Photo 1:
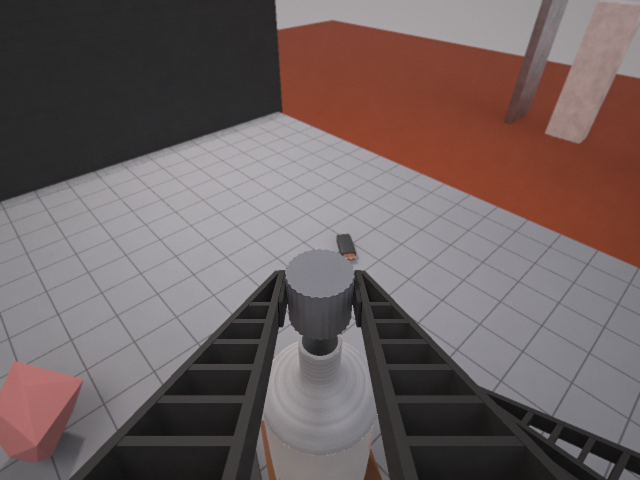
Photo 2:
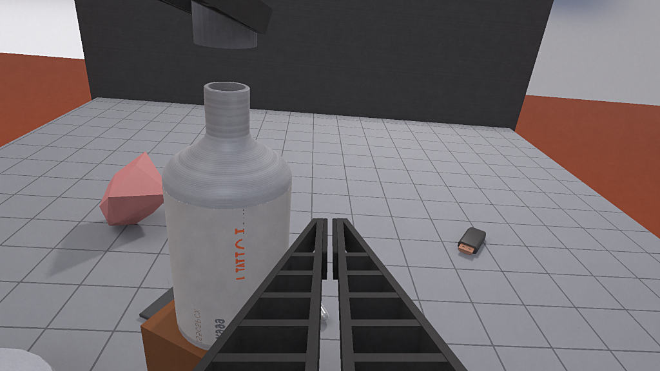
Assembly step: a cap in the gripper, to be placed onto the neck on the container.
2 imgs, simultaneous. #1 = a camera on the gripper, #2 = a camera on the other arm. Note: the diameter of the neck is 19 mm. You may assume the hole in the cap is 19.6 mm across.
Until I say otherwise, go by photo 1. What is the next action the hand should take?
It's lined up and straight, so push it straight on.
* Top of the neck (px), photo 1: (320, 340)
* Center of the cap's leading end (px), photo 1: (320, 313)
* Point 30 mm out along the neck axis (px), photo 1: (320, 291)
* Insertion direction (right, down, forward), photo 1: [0.00, 0.77, 0.64]
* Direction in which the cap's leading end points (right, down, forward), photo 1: [0.00, 0.77, 0.64]
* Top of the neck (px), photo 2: (226, 86)
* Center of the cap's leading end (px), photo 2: (225, 43)
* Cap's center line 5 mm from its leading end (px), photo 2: (225, 30)
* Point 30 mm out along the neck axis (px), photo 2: (224, 9)
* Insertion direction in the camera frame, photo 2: [-0.09, 0.89, 0.44]
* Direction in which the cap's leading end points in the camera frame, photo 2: [-0.08, 0.90, 0.44]
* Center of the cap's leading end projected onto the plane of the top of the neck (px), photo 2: (226, 86)
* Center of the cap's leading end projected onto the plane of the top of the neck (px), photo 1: (320, 340)
